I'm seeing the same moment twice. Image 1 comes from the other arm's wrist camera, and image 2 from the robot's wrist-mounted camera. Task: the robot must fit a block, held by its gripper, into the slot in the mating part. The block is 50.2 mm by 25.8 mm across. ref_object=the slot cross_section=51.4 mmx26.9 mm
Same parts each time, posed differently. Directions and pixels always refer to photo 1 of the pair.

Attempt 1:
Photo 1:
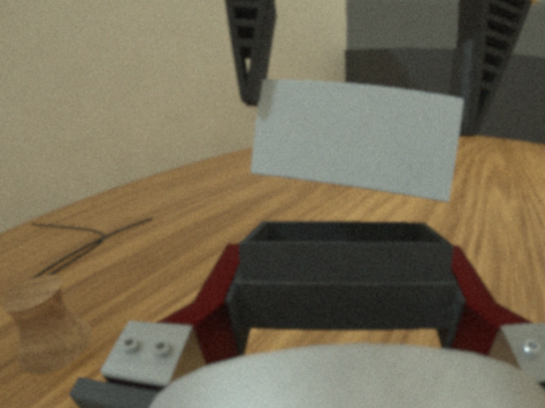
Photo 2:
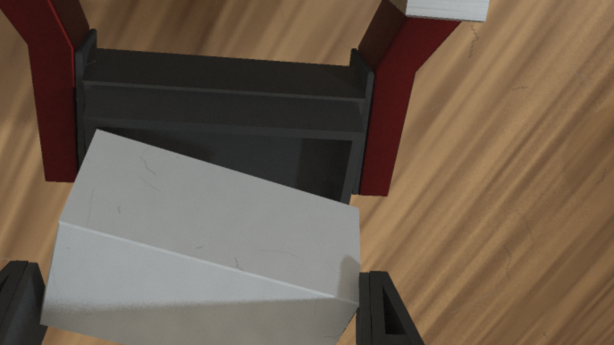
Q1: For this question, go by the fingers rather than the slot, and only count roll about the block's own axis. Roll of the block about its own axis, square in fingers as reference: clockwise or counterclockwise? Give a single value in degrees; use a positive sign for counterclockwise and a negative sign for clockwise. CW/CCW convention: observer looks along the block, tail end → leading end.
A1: -19
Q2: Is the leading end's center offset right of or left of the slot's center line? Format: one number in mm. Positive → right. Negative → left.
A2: 2
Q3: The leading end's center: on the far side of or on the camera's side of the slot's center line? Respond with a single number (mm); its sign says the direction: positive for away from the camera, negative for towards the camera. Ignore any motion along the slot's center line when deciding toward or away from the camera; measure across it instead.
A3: -3
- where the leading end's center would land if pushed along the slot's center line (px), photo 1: (352, 233)
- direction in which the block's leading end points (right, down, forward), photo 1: [-0.12, 0.96, 0.26]

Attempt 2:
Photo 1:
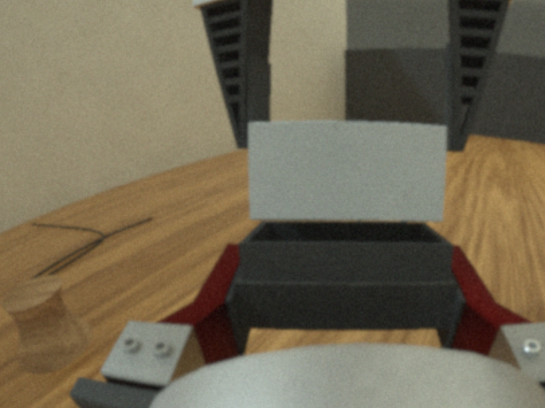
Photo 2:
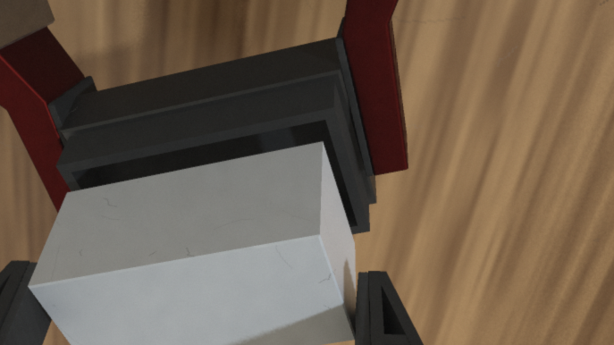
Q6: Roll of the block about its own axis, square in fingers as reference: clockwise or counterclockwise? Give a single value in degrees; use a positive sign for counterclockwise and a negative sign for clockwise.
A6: 16
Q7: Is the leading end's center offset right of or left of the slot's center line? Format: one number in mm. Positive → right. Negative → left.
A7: 0
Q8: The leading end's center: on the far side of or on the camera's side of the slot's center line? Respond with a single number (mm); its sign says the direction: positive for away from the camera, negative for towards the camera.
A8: 0
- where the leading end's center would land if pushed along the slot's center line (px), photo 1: (345, 230)
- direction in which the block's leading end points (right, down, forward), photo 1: [-0.01, 0.97, 0.26]

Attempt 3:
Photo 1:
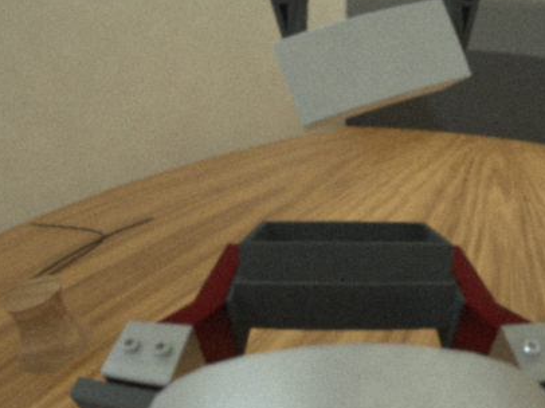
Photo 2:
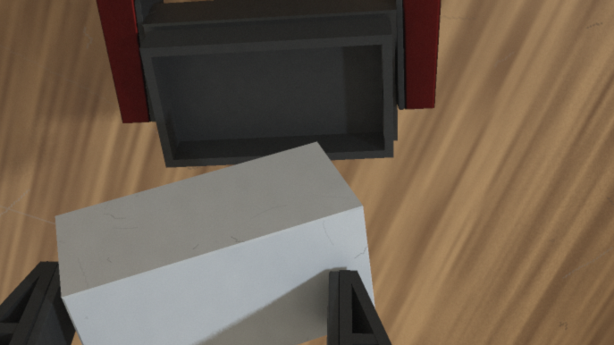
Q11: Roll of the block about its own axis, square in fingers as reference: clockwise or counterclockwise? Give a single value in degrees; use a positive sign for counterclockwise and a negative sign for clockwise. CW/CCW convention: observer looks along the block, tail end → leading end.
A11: 9
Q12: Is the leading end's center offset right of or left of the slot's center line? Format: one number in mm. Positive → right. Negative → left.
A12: 10
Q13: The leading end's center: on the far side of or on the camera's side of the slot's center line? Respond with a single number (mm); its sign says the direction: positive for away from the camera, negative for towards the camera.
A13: 8
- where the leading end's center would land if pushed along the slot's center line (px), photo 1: (379, 226)
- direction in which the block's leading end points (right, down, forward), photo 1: [0.34, 0.90, 0.27]

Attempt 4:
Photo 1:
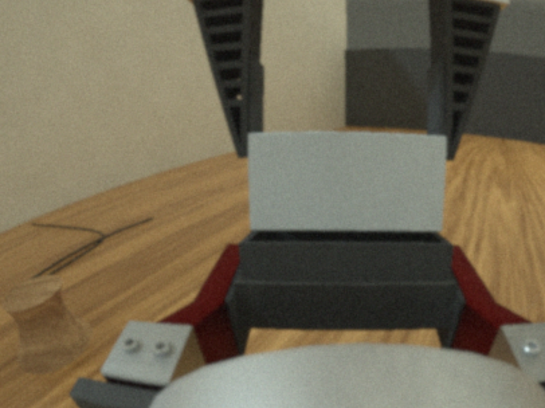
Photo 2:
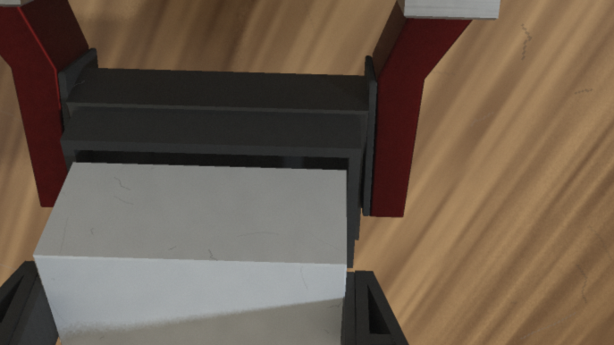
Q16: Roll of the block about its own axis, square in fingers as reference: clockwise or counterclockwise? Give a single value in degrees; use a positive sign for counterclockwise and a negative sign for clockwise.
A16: 0
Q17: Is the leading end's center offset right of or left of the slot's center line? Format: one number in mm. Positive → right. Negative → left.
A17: 0
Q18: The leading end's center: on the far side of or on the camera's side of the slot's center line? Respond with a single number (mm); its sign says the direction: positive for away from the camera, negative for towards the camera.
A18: 0
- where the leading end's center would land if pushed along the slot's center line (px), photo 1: (345, 230)
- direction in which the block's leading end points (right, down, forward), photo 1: [-0.01, 0.97, 0.26]
